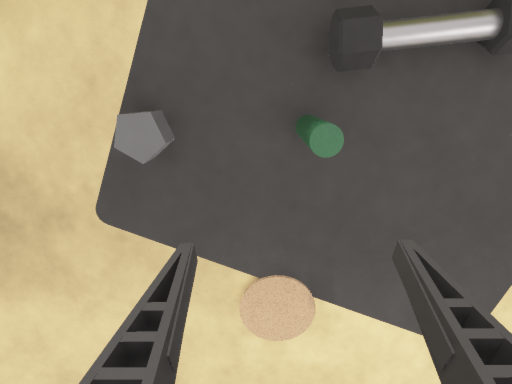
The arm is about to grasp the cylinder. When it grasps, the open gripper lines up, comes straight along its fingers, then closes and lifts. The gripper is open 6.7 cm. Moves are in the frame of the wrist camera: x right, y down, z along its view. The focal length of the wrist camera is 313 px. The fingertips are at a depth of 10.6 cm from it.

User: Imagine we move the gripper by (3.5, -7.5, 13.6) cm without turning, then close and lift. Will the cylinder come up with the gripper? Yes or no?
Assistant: Yes
